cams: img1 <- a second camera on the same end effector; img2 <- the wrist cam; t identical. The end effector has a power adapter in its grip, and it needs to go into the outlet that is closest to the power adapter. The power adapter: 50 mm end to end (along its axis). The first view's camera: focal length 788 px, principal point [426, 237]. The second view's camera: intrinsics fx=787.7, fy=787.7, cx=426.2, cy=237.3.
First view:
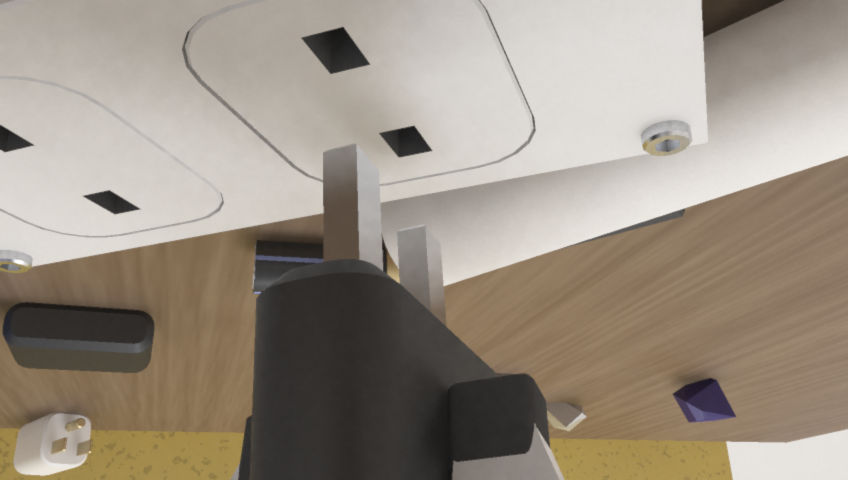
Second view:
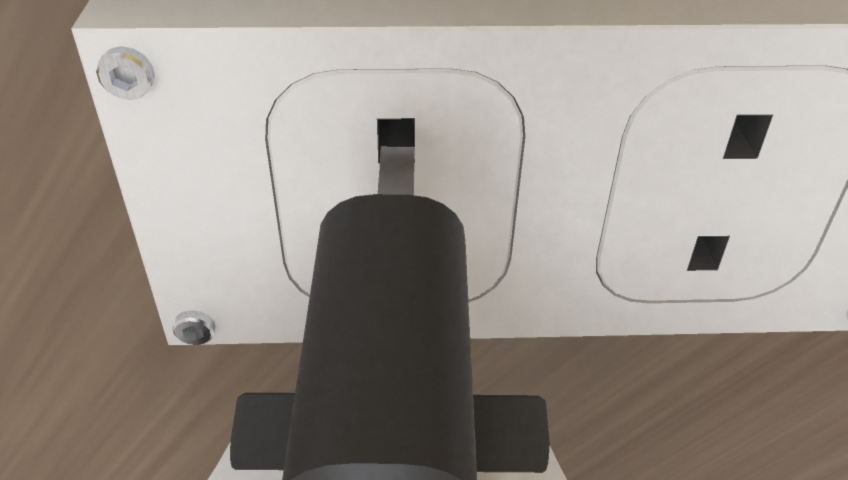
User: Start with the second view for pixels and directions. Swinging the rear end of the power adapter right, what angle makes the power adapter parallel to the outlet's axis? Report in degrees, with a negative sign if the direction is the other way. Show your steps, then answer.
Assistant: Leading end at [399, 231]
30 mm back along its center line: [391, 428]
If it were straight, that would be at [403, 423]
The difference has a component of 12.5 px left
At about 9.72 px/mm, that's 12.5 / 9.72 = 1.3 mm
Its rear end leans asin(1.3 / 30) = 2° that way, so its leading end points right
Answer: 2

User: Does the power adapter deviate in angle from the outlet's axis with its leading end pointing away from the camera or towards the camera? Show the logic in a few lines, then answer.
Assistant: If it were straight, the power adapter would be seen about 41° from end-on
It's seen about 43° from end-on
Its rear end leans 43 - 41 = 2° away from the camera, so its leading end points towards the camera
Answer: Towards

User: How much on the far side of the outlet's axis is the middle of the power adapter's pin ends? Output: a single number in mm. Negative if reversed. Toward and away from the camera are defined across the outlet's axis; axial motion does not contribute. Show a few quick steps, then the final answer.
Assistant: The second view: leading end at [399, 231], outlet at [397, 203]
The first view: leading end at [388, 199], outlet at [374, 101]
Let g be the gap along the axis, d the offset away from the second view's camera, and s the offset to the right in the second view
s ≈ 0.2 mm
In the second view it looks 3.6 mm out along the axis: 0.63 g + 0.78 d = 3.6
In the first view it looks 12.1 mm out along the axis: 0.84 g - 0.5 d + 0.21 s = 12.1
Solving: g = 11.5 mm, d = -4.7 mm
Answer: -4.7

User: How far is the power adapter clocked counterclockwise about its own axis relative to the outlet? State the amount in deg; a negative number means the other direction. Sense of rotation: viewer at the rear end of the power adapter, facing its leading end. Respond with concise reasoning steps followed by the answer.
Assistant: Across its leading end, its midline runs from [383, 231] to [414, 231]
Matched to the outlet, that would run from [383, 231] to [414, 231]
So it's rolled about 0°
Answer: 0

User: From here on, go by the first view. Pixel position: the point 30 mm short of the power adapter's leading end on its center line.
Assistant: [399, 444]

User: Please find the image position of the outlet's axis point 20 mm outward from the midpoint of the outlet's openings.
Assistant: [375, 249]

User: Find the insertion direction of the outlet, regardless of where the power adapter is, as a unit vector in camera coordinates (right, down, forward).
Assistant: [-0.03, -0.92, 0.39]

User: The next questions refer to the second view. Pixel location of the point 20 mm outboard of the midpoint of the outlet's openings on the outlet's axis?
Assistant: [399, 302]

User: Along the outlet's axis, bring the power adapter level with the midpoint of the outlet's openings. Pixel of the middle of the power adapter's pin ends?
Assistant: [397, 178]

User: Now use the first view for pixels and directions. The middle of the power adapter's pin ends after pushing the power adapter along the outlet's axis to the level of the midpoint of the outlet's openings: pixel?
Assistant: [387, 119]

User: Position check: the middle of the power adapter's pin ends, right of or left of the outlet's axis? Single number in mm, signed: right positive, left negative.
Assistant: 1.6

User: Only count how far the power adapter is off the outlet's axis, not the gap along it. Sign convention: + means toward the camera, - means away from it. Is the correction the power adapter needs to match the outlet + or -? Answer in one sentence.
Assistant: The correction is +.

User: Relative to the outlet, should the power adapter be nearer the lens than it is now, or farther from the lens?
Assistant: Nearer
